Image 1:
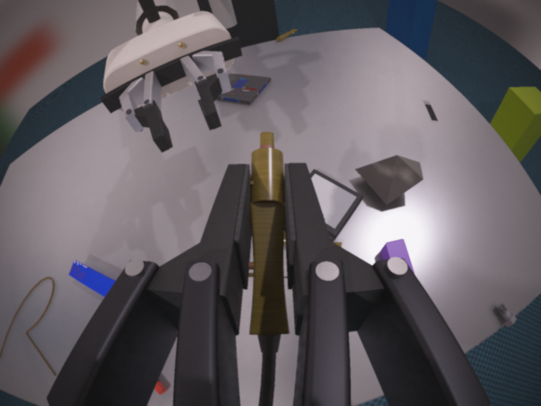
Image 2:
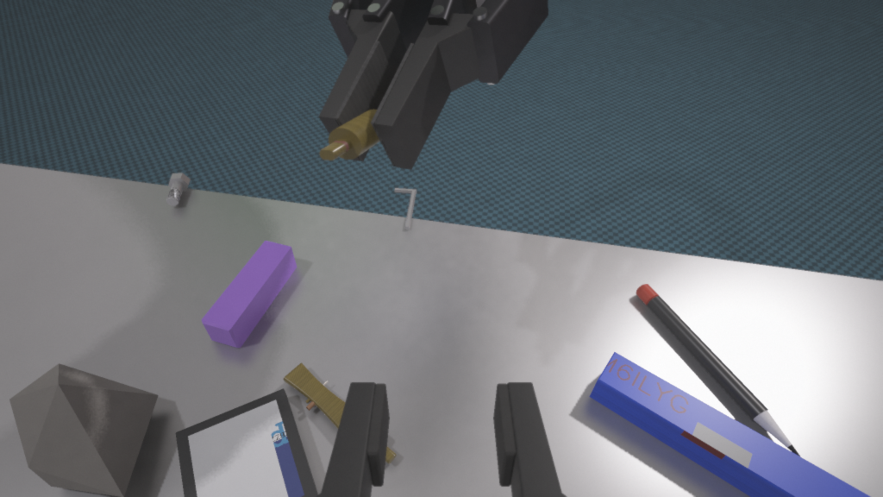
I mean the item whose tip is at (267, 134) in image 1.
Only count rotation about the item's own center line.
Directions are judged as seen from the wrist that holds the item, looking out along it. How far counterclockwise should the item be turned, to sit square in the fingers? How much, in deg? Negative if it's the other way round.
5.6
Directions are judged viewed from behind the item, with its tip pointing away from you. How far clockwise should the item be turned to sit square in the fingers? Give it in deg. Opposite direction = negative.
-5.6
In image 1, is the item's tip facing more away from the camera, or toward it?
Away
